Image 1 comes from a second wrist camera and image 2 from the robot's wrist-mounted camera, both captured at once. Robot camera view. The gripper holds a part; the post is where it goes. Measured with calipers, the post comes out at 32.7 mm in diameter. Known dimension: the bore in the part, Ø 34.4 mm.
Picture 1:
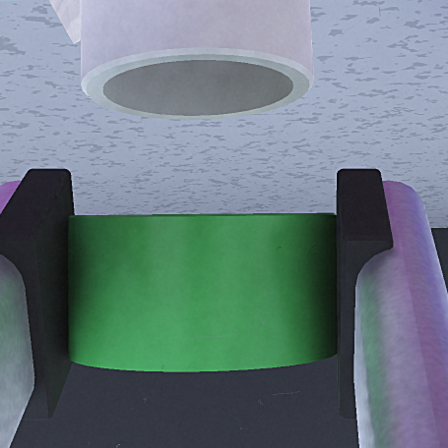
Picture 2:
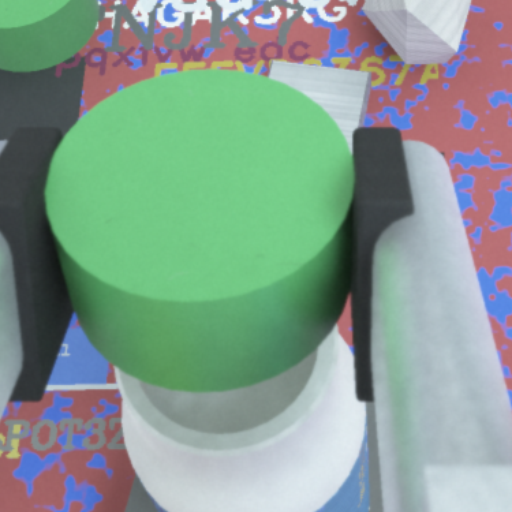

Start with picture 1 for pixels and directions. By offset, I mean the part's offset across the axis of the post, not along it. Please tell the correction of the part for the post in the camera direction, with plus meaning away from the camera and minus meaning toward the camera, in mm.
-3 mm

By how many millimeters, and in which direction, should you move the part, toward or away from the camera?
3 mm toward the camera

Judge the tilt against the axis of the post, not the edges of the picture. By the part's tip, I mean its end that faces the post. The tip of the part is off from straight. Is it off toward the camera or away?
toward

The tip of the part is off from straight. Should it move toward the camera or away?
away
